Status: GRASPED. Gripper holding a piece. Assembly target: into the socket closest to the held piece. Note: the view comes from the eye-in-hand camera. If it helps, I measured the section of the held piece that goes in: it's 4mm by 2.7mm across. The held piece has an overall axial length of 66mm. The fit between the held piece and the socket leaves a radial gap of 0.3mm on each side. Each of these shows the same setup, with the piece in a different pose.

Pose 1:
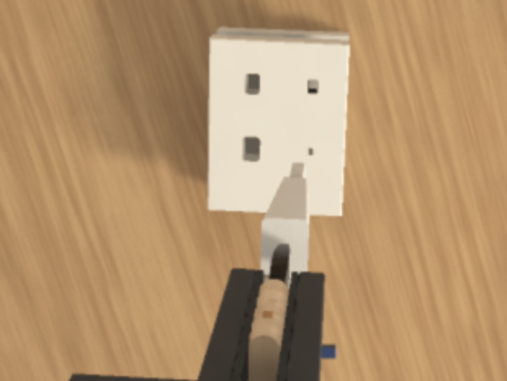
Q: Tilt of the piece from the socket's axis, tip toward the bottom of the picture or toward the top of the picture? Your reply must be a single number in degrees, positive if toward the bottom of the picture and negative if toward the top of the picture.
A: 0
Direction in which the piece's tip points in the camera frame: [0.03, -0.18, 0.98]

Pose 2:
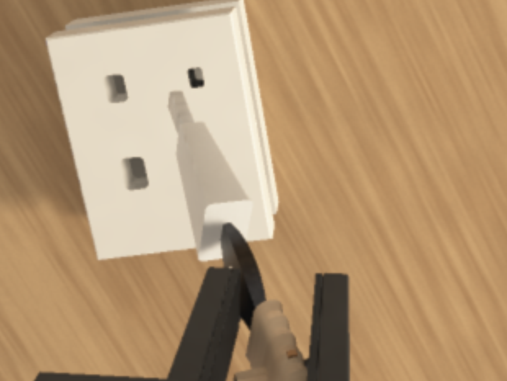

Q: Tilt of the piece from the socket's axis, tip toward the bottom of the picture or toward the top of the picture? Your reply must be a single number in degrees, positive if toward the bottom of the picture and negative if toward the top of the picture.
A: -17
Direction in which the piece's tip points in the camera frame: [-0.36, -0.50, 0.79]

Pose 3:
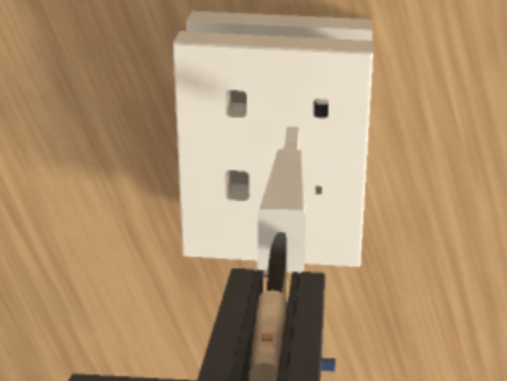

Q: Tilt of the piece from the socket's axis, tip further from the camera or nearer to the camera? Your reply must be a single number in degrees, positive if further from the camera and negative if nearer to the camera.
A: 2
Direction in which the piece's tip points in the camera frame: [0.02, -0.34, 0.94]
